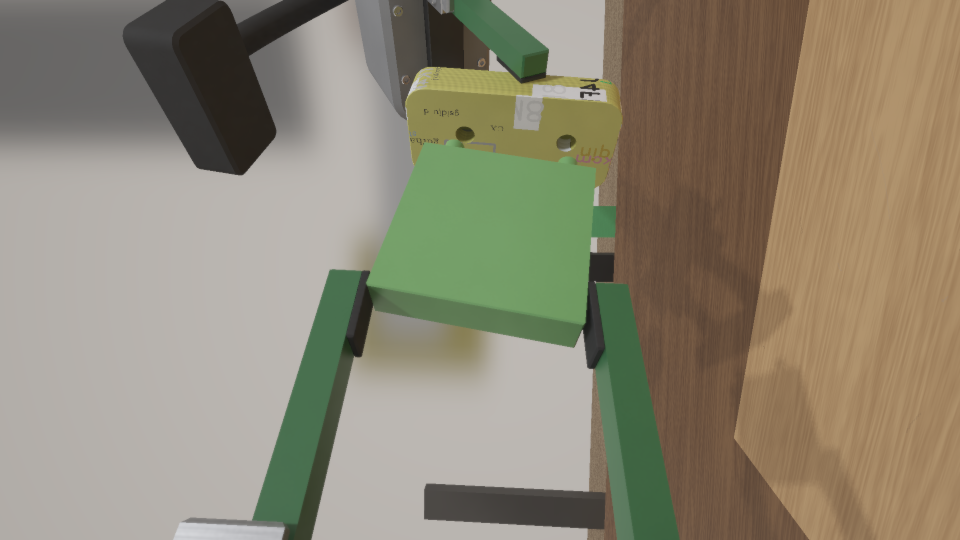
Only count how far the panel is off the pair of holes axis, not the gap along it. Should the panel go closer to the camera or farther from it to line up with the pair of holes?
Farther

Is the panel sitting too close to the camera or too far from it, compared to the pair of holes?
Too close

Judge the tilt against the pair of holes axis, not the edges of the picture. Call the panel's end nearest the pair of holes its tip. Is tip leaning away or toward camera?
toward

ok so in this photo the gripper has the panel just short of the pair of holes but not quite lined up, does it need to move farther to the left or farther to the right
farther to the right

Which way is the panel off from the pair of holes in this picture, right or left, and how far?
Left, 0.9 mm

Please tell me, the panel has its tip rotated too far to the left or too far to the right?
Too far to the right.

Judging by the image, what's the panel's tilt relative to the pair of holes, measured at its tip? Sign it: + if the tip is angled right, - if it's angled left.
4.5°
